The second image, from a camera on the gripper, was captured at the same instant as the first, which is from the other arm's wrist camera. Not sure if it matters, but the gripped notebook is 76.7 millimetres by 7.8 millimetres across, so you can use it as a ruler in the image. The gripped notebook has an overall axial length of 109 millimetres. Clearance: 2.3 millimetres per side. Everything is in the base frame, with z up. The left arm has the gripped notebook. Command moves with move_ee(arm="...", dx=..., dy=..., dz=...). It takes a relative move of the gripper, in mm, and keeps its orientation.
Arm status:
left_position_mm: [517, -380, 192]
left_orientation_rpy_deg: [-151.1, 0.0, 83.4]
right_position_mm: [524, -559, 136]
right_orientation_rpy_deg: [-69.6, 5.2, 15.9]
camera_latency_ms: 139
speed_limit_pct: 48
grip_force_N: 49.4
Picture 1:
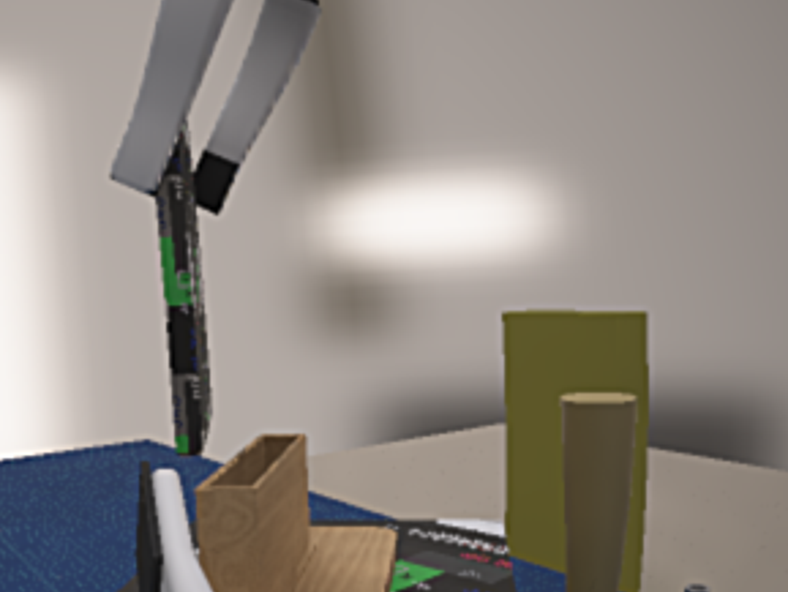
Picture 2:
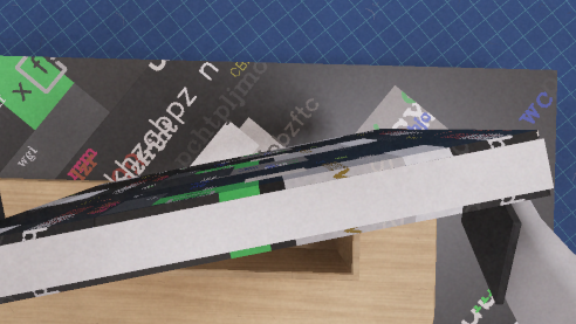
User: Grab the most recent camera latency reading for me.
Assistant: 139 ms
